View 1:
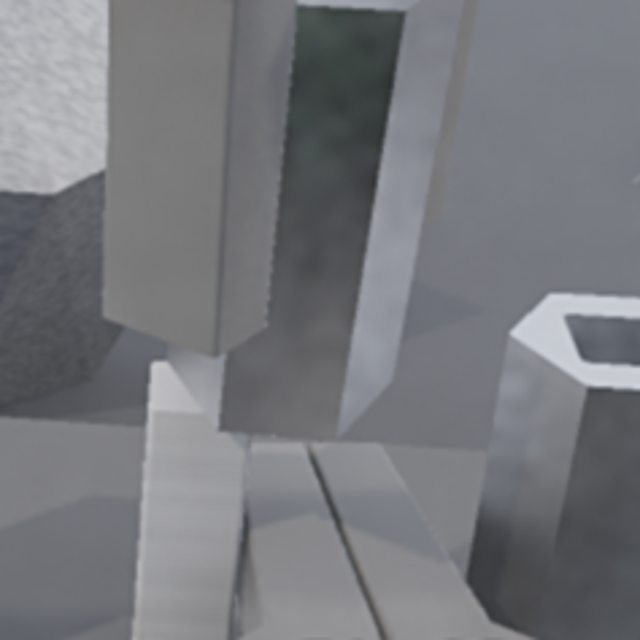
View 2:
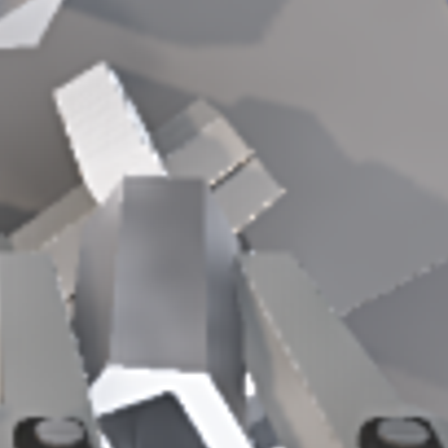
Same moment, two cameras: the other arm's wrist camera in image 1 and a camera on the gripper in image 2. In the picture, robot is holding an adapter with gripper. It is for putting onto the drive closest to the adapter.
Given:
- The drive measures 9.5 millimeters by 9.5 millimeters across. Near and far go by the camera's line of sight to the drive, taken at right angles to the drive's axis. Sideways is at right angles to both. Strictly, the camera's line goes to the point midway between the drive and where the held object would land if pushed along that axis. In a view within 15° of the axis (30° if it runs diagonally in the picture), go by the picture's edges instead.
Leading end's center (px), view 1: (278, 372)
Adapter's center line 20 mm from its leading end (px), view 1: (301, 195)
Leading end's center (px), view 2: (159, 233)
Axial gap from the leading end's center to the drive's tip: 2.1 mm
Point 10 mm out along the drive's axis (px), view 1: (209, 291)
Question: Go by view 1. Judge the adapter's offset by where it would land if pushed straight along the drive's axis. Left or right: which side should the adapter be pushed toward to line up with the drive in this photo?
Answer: left
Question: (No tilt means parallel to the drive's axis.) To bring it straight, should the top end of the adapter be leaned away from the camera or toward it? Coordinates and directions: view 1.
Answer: Lean it 13 degrees away from the camera.
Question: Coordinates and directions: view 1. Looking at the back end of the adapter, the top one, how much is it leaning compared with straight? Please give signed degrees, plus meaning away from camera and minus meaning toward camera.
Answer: -13°
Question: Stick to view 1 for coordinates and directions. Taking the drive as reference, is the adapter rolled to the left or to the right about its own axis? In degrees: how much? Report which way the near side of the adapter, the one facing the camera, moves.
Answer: 2° left
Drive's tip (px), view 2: (131, 188)
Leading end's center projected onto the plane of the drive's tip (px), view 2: (156, 226)
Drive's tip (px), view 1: (201, 388)
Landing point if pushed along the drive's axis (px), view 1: (275, 392)
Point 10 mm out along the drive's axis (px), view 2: (144, 218)
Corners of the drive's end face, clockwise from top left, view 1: (152, 360), (252, 367), (254, 417), (148, 409)
